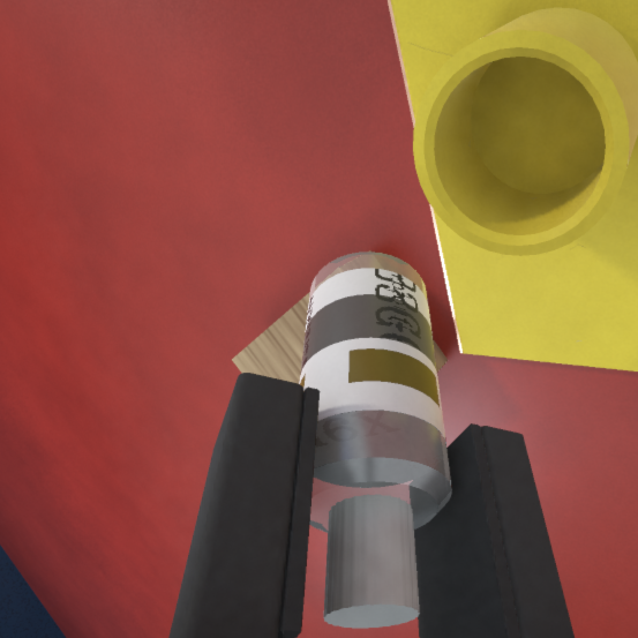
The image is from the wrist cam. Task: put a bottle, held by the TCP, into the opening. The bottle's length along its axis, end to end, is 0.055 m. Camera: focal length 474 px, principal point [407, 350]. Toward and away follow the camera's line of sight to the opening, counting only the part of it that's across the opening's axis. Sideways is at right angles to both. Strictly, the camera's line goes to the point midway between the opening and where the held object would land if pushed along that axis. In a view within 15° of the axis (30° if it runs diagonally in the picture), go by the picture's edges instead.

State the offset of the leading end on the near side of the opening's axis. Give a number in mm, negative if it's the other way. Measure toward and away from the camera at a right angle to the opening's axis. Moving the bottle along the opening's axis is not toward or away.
-34.2
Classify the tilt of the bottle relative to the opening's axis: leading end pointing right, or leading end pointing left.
Left
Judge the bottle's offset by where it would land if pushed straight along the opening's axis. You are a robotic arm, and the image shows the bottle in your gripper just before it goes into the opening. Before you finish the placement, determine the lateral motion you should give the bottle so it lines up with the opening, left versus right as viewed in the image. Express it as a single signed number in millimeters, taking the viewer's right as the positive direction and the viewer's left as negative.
+3.2 mm
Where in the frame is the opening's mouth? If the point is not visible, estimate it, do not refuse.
[511, 158]
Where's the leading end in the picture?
[368, 291]
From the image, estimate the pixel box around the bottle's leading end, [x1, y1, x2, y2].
[321, 254, 414, 324]
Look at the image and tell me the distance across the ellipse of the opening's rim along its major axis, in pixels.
180
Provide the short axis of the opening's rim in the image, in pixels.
172
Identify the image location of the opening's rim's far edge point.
[459, 215]
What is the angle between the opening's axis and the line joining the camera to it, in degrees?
23.8
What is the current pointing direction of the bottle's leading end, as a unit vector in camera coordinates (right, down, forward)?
[-0.06, -0.75, 0.66]
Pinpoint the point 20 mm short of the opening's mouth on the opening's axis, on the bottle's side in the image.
[462, 218]
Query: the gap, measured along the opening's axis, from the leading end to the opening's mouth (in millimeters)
5.2
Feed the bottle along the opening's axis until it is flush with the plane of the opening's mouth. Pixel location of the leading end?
[381, 277]
